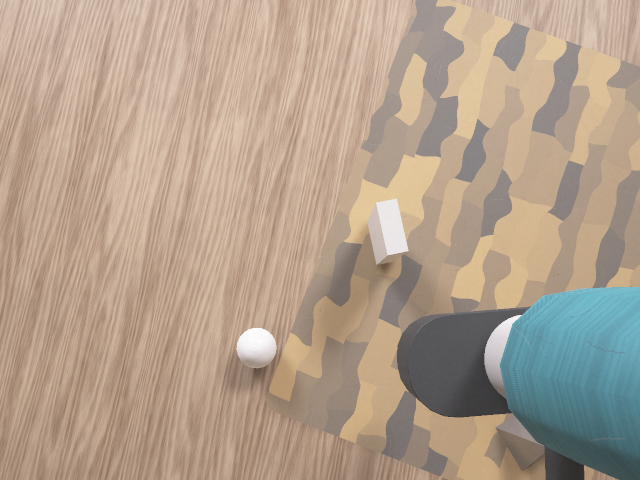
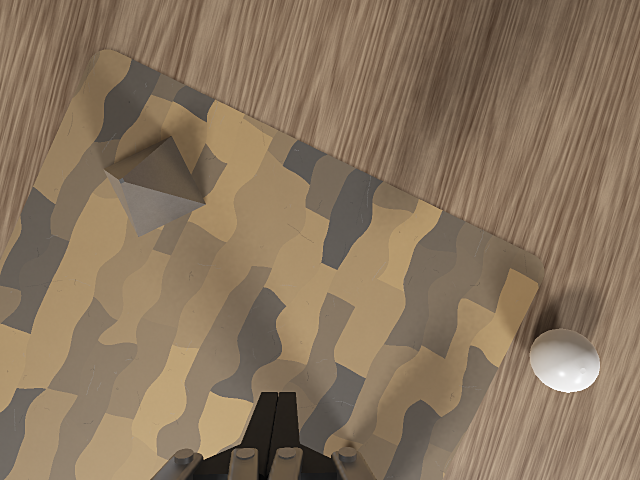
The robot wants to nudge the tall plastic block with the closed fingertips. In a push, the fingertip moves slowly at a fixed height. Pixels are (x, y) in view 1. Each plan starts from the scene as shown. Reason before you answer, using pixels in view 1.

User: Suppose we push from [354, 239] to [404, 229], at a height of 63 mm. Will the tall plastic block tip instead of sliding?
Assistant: Center of mass: [385, 234]
The push is 63 mm up, and the edge of the base is 8 mm past the center of mass.
Tipping takes table friction over about 0.1, and most tables have more.
Answer: Yes

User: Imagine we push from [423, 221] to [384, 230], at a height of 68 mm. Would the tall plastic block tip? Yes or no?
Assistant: Center of mass: [385, 234]
The push is 68 mm up, and the edge of the base is 8 mm past the center of mass.
Tipping takes table friction over about 0.1, and most tables have more.
Answer: Yes
